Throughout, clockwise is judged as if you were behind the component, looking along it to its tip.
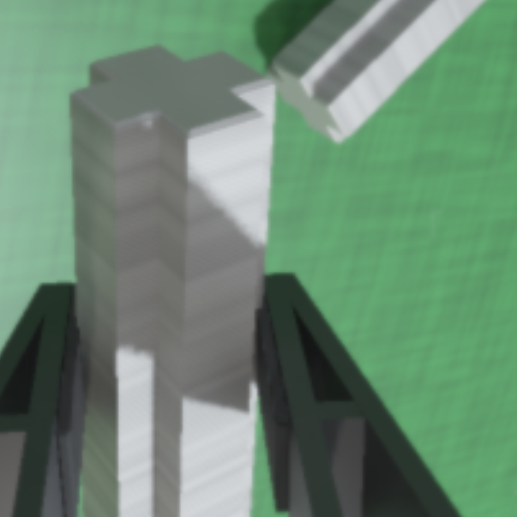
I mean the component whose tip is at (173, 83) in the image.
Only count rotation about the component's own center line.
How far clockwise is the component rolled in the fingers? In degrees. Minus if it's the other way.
31.2
